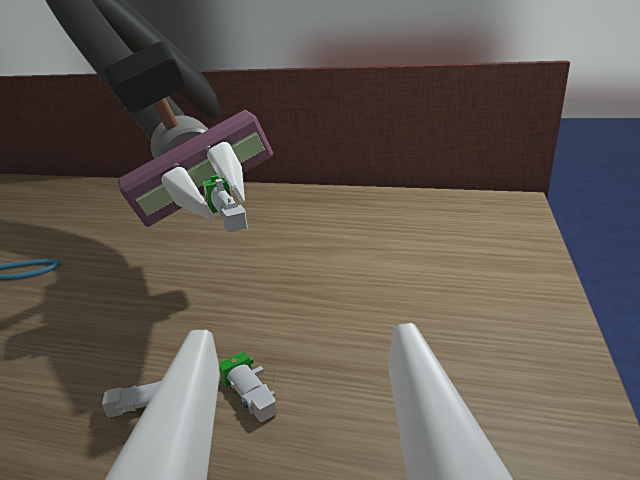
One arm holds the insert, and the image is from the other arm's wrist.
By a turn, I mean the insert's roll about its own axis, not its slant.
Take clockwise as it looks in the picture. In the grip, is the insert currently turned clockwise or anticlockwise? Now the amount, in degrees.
19° clockwise
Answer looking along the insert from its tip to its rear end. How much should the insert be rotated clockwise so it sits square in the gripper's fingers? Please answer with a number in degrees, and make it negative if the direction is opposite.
-19
